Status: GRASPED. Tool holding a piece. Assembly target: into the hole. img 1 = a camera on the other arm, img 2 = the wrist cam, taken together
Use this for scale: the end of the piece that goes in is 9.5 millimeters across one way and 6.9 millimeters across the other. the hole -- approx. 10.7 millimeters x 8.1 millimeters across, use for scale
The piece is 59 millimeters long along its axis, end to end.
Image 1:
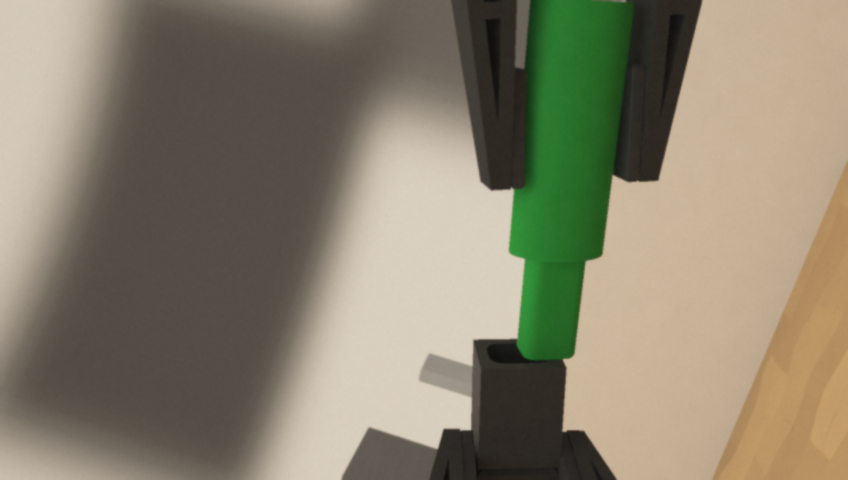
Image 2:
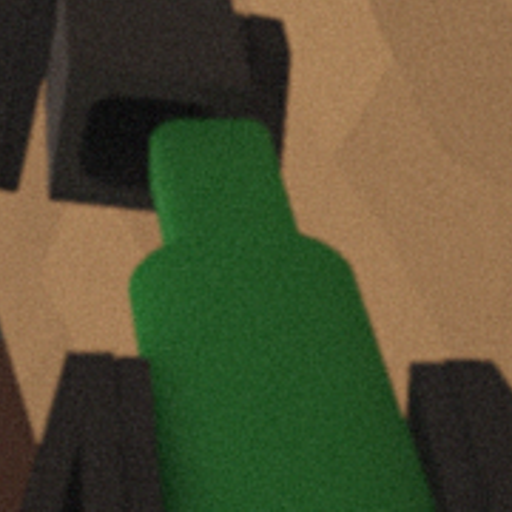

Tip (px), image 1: (545, 351)
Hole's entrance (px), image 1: (518, 353)
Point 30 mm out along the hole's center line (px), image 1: (525, 186)
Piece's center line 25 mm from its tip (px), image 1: (559, 214)
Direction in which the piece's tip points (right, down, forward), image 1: [-0.05, 0.95, 0.31]
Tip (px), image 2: (209, 156)
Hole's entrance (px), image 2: (149, 144)
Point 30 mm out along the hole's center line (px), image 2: (177, 360)
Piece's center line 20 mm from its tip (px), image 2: (244, 298)
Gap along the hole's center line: 0.0004 m
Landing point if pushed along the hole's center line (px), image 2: (208, 154)
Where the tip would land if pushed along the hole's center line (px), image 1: (545, 353)
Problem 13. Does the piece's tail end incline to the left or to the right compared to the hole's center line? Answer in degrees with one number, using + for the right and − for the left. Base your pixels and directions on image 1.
3
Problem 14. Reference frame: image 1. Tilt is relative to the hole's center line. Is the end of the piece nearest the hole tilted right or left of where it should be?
left
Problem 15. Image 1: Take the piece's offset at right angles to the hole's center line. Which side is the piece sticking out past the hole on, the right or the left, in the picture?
right
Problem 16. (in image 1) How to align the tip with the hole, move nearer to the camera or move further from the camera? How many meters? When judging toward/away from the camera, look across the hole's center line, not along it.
0.0008 m nearer
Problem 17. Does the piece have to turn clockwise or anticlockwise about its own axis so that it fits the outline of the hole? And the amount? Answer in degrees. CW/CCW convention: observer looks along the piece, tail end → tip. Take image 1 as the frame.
7° clockwise
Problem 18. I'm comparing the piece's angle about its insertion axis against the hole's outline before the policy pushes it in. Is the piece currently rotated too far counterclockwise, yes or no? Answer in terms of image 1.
Yes.
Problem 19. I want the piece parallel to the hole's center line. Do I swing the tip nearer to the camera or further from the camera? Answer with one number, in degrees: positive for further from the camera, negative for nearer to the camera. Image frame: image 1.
-1
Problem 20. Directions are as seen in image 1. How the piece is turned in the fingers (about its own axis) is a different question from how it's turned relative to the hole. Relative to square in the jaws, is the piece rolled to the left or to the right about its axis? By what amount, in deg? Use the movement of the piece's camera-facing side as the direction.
0°
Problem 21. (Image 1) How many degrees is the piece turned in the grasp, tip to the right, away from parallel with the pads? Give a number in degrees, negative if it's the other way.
-4
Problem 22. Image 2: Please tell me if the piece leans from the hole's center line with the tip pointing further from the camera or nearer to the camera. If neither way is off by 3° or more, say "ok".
ok
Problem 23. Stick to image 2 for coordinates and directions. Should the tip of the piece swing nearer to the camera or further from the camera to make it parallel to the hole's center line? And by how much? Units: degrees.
2° further
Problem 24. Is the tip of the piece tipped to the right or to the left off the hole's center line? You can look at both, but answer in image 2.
Left
